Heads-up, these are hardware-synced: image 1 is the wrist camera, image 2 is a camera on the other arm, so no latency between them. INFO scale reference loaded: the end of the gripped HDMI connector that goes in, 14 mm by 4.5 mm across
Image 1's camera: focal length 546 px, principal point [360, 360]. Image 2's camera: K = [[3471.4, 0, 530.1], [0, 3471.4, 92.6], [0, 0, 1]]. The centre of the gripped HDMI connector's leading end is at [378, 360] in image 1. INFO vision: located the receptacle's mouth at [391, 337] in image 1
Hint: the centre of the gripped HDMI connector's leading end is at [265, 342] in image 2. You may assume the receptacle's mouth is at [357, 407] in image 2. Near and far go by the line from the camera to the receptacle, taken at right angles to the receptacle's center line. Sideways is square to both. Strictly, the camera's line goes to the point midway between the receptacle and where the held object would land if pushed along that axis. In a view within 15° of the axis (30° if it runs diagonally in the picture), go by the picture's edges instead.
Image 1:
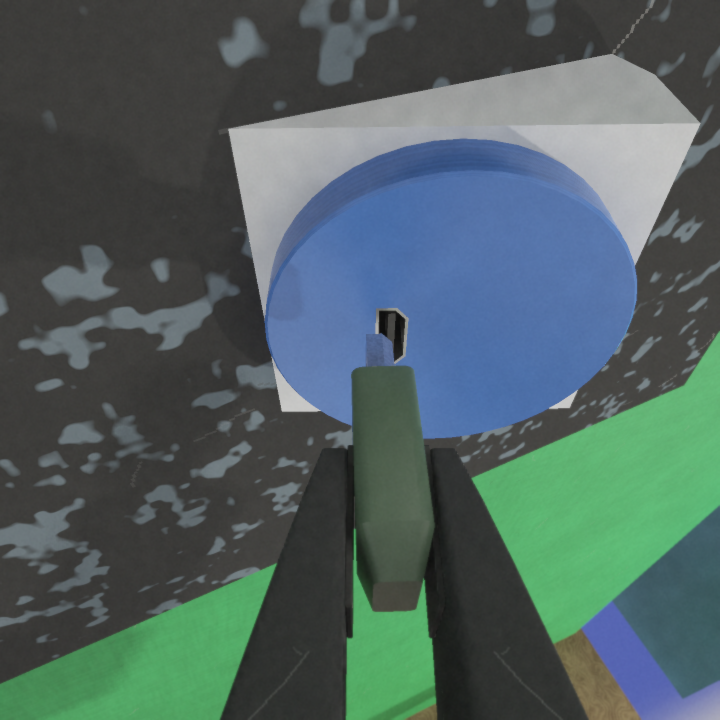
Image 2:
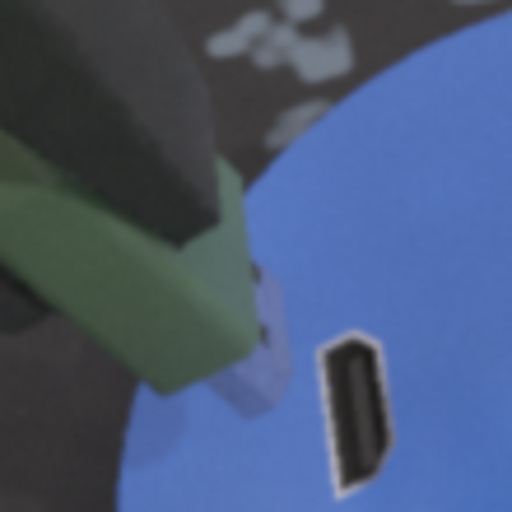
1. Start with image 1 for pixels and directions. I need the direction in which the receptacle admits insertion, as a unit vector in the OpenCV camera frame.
[-0.01, -0.74, 0.67]

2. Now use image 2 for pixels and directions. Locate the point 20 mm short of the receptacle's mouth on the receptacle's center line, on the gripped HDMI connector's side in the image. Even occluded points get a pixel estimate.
[213, 282]

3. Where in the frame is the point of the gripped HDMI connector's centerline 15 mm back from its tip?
[158, 246]

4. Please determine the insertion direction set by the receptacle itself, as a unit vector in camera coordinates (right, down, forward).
[0.52, 0.54, 0.67]

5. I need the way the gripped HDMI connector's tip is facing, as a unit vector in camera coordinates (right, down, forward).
[0.49, 0.54, 0.68]

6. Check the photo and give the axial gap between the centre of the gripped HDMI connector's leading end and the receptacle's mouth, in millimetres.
8.4

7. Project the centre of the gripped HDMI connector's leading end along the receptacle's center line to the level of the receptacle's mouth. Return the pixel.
[324, 393]

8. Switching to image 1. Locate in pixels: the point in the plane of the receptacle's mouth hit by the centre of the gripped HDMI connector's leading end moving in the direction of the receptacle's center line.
[376, 326]

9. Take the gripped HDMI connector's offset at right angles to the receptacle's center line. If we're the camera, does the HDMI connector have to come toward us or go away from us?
away from us

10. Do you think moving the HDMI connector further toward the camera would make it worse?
Yes

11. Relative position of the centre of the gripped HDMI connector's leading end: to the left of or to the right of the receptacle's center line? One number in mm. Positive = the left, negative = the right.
2.6

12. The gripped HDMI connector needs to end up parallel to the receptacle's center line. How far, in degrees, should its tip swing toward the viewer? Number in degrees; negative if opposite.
-1

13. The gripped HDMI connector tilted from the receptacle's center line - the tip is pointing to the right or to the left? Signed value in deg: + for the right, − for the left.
-1
